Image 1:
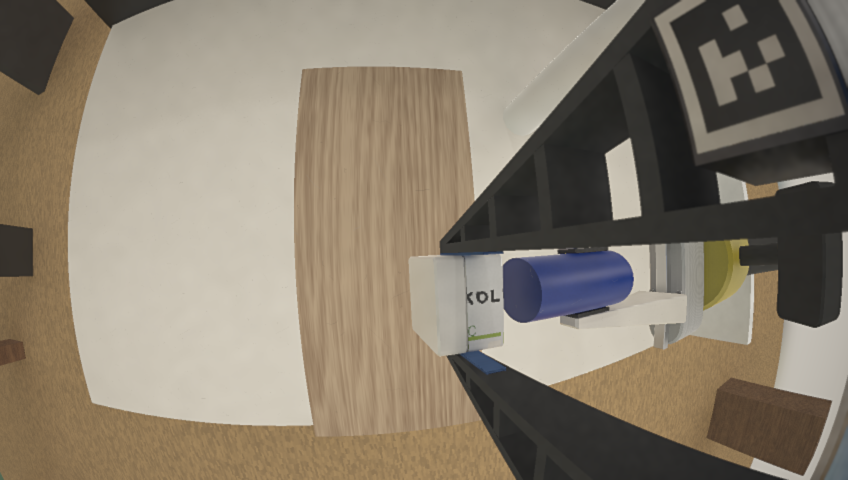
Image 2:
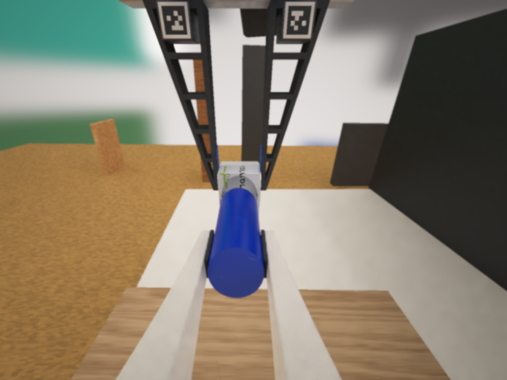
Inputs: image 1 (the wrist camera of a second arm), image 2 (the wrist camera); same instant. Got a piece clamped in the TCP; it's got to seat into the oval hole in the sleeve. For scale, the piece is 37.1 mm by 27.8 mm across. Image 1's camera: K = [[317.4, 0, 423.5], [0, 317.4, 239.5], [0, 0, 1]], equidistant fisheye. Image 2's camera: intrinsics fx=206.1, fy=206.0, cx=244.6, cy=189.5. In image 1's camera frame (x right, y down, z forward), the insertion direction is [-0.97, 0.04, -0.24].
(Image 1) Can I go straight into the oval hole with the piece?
Yes. It's lined up and straight, so guide it straight in.
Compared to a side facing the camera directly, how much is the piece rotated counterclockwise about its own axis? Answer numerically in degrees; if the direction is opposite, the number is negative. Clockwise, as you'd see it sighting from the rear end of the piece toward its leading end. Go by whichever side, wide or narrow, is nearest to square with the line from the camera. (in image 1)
8.9
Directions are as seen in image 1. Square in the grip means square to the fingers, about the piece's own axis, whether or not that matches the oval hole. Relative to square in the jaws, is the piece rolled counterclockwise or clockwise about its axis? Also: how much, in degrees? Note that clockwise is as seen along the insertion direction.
0.0 deg
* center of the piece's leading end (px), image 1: x=517, y=290
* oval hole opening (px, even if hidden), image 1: x=479, y=294
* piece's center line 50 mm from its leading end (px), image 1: x=599, y=278
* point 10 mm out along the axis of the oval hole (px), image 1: x=501, y=292
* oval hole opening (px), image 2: x=239, y=197
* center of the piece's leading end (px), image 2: x=238, y=210
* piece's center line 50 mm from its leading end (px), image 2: x=236, y=266
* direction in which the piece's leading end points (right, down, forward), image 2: [0.00, -0.49, 0.87]
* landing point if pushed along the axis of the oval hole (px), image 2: x=239, y=197
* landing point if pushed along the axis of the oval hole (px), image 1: x=479, y=294
